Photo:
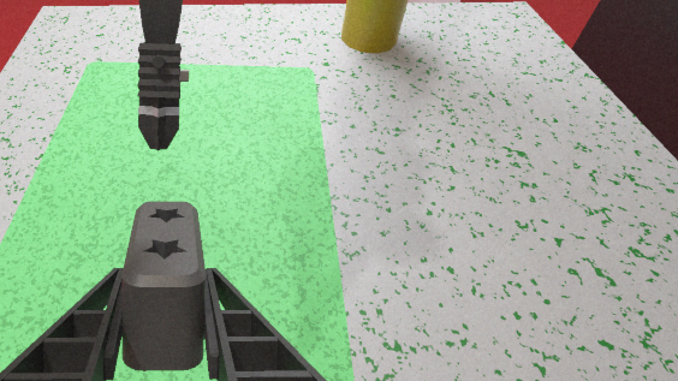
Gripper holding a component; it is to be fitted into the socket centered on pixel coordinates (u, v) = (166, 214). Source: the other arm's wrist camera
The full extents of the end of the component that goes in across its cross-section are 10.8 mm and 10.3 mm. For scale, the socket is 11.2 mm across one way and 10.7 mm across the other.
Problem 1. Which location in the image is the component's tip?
(158, 148)

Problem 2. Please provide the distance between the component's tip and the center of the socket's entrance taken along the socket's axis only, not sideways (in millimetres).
22.4 mm

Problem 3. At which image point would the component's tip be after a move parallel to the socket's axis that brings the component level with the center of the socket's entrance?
(157, 226)

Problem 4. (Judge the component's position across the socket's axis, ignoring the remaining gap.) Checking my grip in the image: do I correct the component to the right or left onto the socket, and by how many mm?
Right, 2.5 mm

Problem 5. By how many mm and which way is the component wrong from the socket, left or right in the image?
2.5 mm left

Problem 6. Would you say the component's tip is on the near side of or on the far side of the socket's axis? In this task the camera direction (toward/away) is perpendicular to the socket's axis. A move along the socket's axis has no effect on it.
near side

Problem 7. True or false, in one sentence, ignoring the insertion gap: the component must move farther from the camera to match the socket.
True, it must move farther from the camera.

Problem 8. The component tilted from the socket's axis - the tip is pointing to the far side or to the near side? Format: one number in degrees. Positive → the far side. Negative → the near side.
0

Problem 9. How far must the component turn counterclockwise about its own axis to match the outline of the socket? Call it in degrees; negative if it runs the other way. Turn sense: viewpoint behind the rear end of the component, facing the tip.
2
